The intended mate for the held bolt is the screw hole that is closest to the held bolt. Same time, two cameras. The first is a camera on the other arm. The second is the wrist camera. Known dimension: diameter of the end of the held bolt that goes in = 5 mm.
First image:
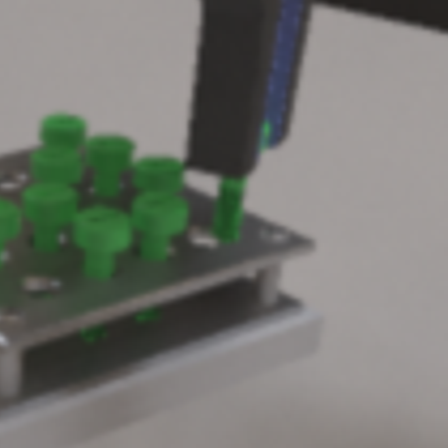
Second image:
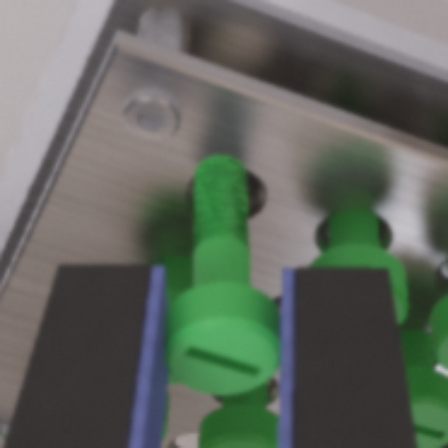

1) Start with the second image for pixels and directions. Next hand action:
Tilt the held bolt's rear end 4 degrees left, pivoting on its tip. Shift the held bolt 0.8 mm right and 3.0 mm farther from the camera. Then push it straight in.
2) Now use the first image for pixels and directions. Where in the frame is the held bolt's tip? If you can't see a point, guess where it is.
[224, 236]
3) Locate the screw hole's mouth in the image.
[207, 235]
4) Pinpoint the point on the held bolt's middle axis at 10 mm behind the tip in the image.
[232, 186]
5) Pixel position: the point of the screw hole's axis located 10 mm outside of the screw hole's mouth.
[214, 183]
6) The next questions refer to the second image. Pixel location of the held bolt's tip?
[220, 173]
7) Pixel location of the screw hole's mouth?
[226, 194]
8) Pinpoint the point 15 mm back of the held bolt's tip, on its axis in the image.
[222, 294]
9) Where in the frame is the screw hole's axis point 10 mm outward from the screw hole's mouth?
[221, 273]
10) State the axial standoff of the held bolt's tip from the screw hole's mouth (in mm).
0.3
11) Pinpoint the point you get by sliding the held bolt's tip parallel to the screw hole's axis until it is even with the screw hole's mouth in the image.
[220, 170]
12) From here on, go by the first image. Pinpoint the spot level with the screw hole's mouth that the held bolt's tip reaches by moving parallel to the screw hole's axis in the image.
[224, 238]
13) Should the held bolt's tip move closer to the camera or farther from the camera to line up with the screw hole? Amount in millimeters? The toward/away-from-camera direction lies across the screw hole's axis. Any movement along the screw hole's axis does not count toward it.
0.4 mm farther
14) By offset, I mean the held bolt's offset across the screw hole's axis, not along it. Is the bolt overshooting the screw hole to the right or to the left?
right
